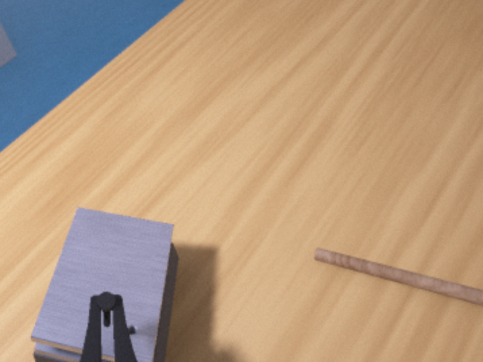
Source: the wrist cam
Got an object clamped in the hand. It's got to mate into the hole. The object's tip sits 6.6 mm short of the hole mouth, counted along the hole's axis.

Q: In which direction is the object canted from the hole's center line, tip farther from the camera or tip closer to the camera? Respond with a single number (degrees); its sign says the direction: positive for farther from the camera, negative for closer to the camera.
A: 0
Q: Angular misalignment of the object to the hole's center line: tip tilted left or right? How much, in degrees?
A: 0°
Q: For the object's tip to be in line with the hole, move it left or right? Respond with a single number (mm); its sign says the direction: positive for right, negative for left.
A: 10
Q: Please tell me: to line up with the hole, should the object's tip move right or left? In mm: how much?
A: 10 mm right
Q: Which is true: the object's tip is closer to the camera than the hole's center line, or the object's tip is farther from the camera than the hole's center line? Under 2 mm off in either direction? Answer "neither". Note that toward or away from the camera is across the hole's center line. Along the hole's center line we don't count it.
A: neither
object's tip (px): (107,323)
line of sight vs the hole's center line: 24°
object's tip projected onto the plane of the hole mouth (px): (107,331)
